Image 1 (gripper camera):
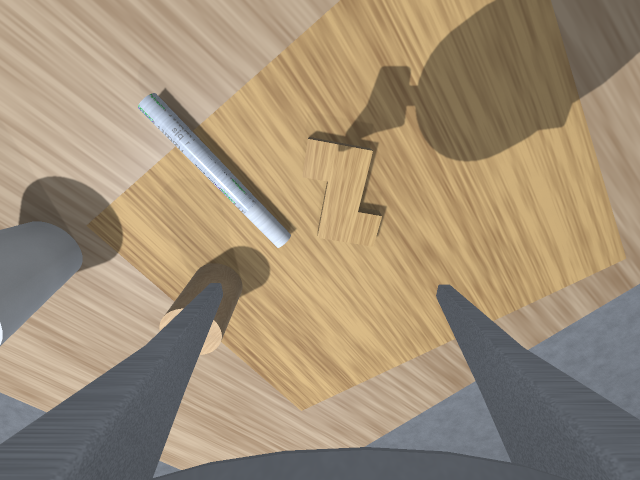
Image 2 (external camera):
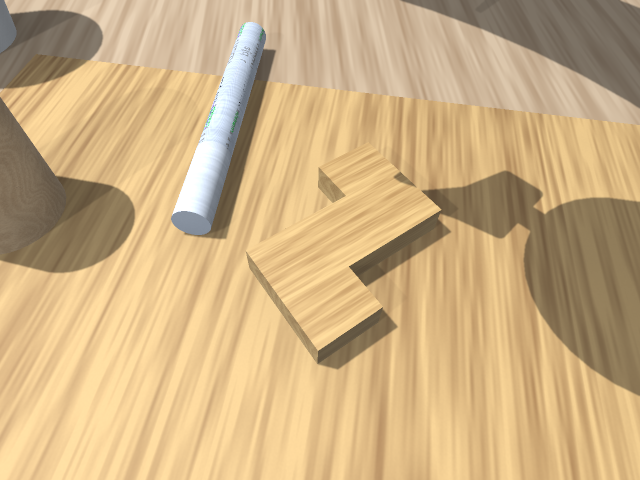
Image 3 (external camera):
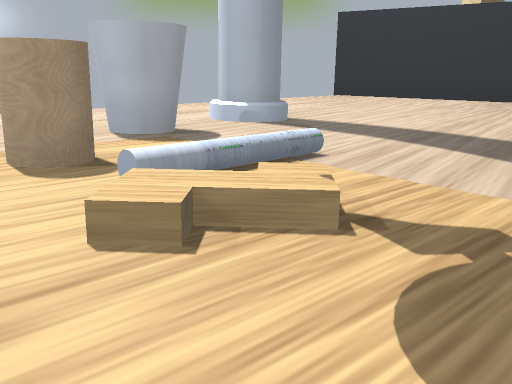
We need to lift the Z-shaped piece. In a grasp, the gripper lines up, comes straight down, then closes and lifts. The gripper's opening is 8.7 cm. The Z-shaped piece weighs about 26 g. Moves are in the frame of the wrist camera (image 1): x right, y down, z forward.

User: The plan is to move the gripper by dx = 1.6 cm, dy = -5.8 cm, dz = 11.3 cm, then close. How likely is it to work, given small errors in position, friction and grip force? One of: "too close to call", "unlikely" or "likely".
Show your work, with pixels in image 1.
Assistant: Open fingertips: (290, 191) and (400, 192)
Their height above the table: 0.7 cm
Way in: clear.
The fingers overlap it by 0.6 cm from their tips.
Width at the pads: 2.9 cm
Once gripped, the pads press on it about 10° from head-on.
Weight: about 26 g
Center of mass: (342, 194), 0.2 cm horizontally from the middle of where it's gripped
The pads can hold that.
Answer: likely
